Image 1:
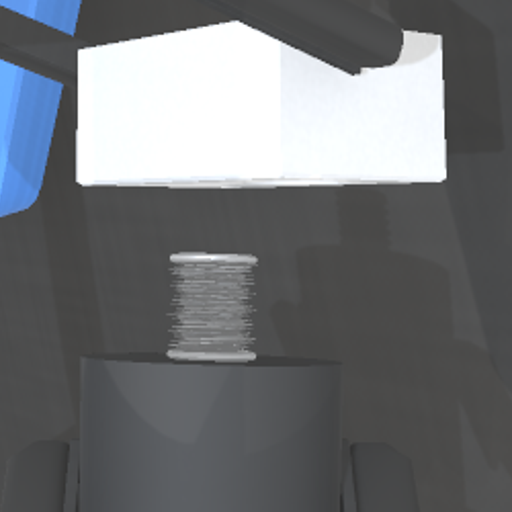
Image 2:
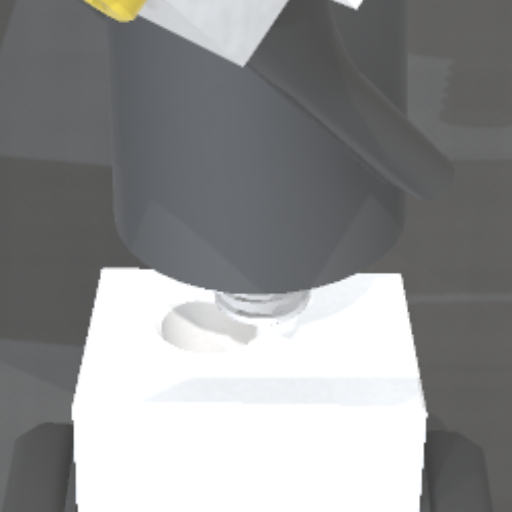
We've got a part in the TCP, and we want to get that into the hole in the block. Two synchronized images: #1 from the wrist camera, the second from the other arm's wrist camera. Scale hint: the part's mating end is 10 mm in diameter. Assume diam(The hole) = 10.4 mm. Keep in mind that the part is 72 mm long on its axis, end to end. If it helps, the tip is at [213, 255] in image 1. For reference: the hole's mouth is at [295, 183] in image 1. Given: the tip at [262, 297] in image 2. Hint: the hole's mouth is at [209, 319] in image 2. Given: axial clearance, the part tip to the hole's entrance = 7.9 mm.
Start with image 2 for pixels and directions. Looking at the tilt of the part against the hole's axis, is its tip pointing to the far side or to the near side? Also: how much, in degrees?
3.4° to the far side
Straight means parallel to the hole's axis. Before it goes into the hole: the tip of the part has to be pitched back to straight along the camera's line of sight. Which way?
Toward the lens
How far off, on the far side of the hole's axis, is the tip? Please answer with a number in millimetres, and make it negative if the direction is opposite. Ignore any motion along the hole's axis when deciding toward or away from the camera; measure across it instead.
-7
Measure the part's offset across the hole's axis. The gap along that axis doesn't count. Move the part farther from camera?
Yes
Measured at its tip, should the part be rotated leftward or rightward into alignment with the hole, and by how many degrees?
Leftward, 1.9°
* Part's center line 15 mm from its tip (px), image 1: [210, 397]
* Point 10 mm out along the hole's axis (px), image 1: [297, 274]
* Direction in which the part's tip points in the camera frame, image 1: [0.03, -0.98, 0.22]
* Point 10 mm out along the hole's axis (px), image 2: [209, 239]
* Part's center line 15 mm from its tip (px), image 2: [259, 170]
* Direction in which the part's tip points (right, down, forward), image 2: [0.03, 0.91, 0.42]
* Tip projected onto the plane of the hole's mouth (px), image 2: [260, 361]
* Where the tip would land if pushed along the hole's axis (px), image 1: [213, 183]
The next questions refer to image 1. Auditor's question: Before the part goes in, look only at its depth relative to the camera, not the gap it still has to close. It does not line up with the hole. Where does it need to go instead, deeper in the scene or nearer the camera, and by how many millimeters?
Deeper in the scene, 1 mm
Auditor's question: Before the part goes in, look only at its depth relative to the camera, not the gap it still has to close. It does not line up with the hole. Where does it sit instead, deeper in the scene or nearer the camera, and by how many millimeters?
Nearer the camera, 1 mm
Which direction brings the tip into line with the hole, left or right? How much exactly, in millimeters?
9 mm right
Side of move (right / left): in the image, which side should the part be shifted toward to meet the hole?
Right
